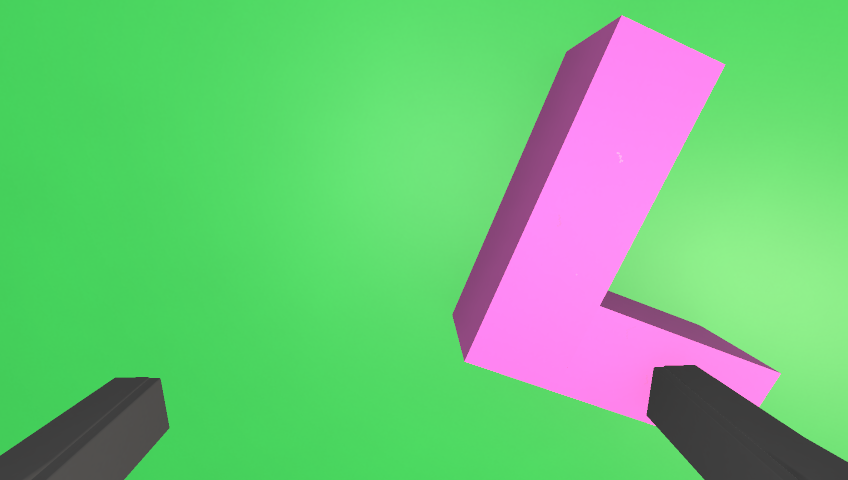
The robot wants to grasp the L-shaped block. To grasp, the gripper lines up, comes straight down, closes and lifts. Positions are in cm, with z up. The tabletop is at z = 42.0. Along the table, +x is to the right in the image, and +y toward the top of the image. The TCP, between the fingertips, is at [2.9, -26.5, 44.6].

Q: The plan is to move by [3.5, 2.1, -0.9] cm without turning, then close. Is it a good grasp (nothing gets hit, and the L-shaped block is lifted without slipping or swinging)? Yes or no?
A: Yes
